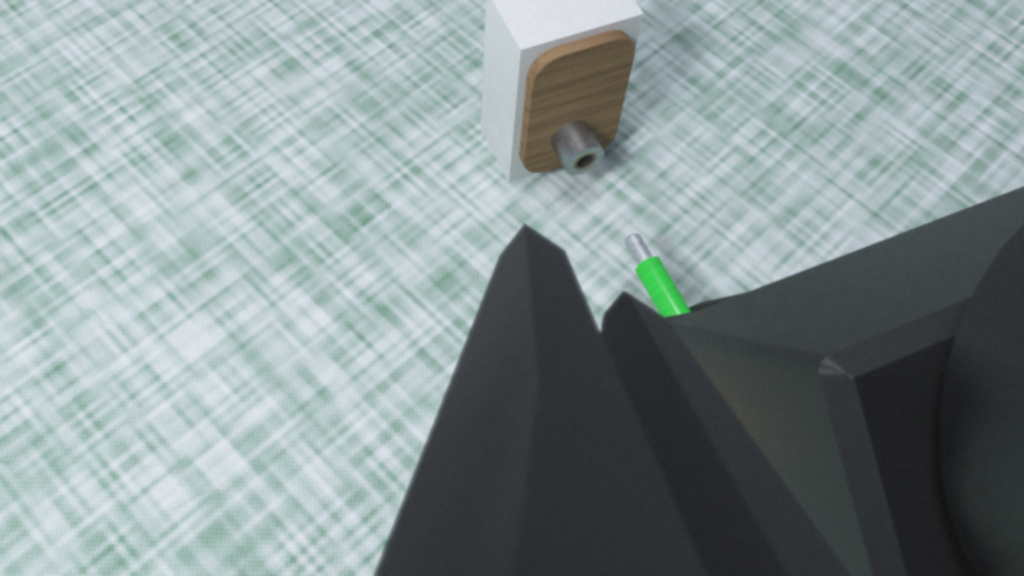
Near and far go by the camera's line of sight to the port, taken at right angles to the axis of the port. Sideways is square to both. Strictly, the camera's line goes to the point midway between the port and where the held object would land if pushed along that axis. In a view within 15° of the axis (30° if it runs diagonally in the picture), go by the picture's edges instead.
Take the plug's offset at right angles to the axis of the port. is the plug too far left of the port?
no

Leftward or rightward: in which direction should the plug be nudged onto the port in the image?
Leftward

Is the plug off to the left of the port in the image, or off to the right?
It's off to the right.
